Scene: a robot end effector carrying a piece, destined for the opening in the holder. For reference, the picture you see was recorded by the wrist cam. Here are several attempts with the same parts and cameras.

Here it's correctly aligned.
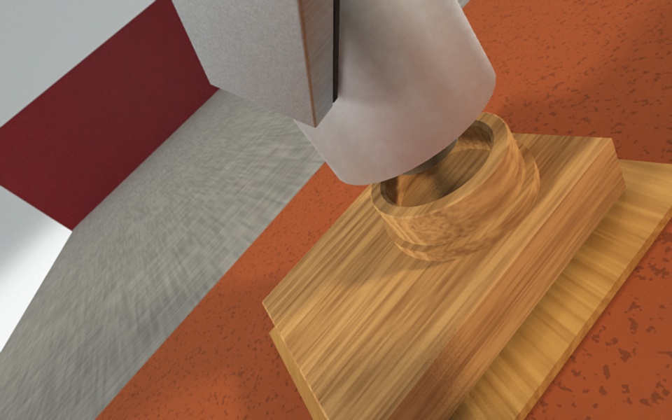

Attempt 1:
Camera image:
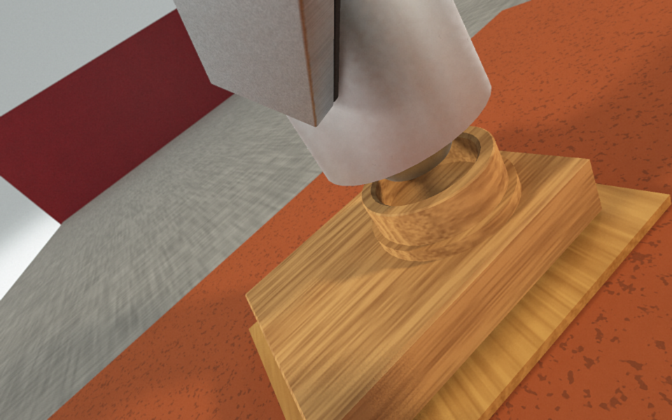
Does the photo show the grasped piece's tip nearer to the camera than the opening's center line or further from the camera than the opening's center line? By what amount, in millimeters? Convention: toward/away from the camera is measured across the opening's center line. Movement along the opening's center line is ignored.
6 mm nearer
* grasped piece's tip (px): [416, 158]
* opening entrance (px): [421, 166]
